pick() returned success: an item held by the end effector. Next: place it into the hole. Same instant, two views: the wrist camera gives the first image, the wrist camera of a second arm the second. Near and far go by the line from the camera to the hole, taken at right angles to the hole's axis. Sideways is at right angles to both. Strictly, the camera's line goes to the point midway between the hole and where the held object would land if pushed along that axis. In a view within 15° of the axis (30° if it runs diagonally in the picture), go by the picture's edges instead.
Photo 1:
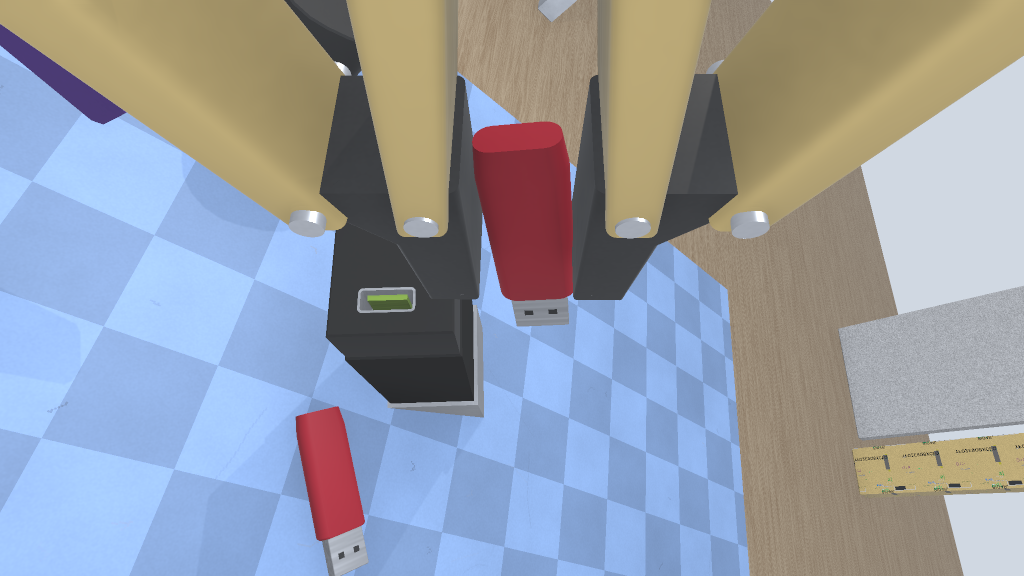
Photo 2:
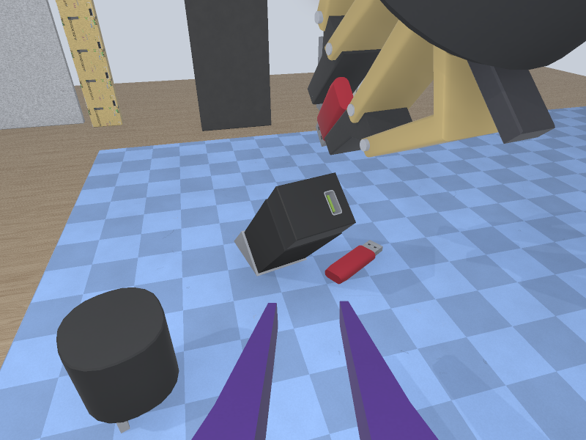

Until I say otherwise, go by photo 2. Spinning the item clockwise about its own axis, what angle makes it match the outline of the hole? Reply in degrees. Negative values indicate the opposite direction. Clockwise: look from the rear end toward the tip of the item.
-3
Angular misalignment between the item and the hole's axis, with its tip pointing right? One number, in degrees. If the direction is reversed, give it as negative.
1
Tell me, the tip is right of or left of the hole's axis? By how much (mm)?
28 mm left
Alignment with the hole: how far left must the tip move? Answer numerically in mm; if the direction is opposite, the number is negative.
-28
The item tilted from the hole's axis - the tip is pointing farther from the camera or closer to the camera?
farther
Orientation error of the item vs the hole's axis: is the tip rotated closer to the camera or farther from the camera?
farther
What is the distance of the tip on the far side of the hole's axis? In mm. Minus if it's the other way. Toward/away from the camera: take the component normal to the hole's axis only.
25
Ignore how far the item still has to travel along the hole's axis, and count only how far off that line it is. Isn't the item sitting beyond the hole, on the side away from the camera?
Yes
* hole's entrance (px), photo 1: [386, 299]
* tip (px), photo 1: [542, 318]
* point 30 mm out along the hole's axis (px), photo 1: [355, 244]
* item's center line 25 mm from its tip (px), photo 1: [532, 246]
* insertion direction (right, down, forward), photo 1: [-0.01, 0.37, 0.93]
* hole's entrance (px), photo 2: [333, 202]
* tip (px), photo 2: [322, 135]
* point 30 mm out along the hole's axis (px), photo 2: [359, 179]
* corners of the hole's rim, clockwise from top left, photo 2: [324, 192], [332, 190], [341, 212], [333, 214]
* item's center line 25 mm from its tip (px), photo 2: [331, 118]
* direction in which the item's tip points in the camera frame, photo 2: [-0.10, 0.11, 0.99]
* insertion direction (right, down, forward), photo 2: [-0.31, 0.31, 0.90]
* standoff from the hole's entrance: 4 mm
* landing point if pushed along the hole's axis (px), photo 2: [319, 139]
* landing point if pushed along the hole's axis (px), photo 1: [541, 323]
